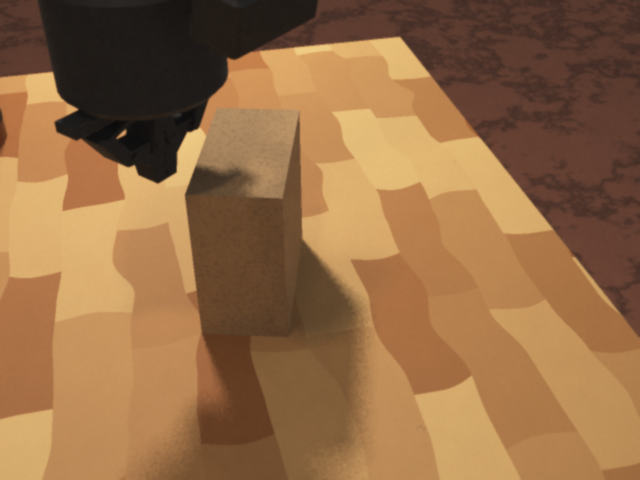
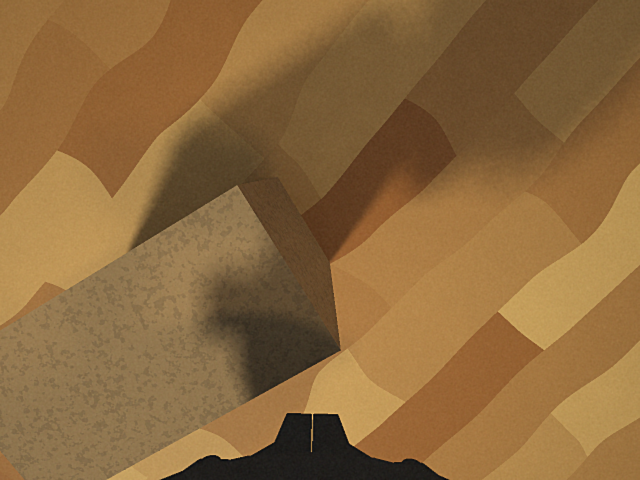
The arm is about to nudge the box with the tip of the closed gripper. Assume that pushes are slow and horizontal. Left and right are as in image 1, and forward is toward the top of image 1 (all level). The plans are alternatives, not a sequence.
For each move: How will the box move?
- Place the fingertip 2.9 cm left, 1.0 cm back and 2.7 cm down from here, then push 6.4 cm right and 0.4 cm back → It slides, and turns counterclockwise by about 40° (seen from above).
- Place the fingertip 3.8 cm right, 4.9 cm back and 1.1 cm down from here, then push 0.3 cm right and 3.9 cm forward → It slides along with almost no turn.
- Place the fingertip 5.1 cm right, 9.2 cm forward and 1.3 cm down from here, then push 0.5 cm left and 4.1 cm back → It slides along with almost no turn.
